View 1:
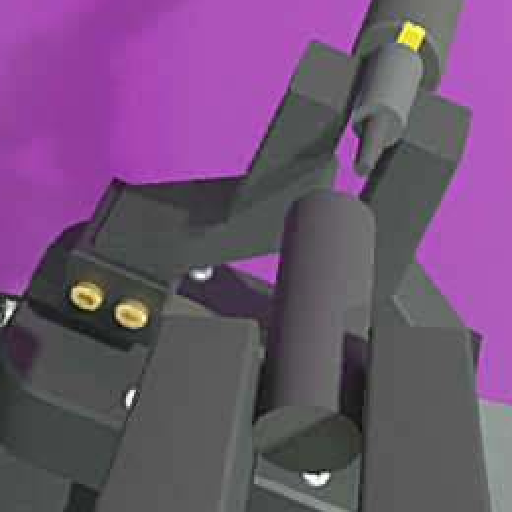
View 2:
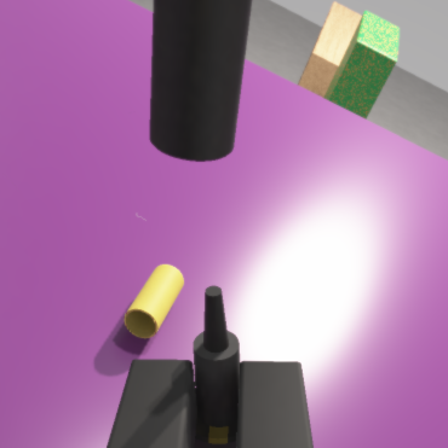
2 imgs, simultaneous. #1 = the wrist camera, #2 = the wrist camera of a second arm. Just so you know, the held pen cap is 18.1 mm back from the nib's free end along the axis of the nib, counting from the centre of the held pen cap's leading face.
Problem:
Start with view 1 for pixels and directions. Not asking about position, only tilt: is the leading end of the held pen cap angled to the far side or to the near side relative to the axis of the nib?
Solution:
Far side

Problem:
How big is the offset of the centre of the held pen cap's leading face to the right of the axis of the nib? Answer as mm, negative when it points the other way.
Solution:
-1.6

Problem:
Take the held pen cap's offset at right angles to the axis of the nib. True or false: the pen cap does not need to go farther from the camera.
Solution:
False

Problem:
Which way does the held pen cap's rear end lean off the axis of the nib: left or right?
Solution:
Right

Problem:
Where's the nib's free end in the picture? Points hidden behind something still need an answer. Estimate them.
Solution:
[362, 169]

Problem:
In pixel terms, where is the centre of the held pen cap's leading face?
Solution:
[330, 224]

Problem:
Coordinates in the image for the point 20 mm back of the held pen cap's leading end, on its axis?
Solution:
[316, 354]

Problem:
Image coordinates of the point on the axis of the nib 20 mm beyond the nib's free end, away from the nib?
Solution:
[328, 274]

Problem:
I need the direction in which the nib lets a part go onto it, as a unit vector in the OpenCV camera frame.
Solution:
[0.22, -0.72, 0.65]

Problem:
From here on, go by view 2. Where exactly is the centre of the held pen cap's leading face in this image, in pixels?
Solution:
[191, 143]

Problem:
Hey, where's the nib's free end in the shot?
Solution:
[213, 290]

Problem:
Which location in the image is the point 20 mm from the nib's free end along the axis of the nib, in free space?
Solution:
[205, 149]

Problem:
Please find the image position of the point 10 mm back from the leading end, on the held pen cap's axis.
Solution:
[198, 53]

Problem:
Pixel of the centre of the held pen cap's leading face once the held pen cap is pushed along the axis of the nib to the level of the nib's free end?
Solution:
[200, 267]

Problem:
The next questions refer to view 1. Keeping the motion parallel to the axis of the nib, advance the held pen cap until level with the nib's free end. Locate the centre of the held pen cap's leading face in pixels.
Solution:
[362, 131]

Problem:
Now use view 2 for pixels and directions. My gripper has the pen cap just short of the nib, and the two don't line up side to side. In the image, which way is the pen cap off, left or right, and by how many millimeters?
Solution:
Left, 1.6 mm

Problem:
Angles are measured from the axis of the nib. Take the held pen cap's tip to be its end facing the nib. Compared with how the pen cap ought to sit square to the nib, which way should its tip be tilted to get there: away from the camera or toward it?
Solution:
Away from the camera
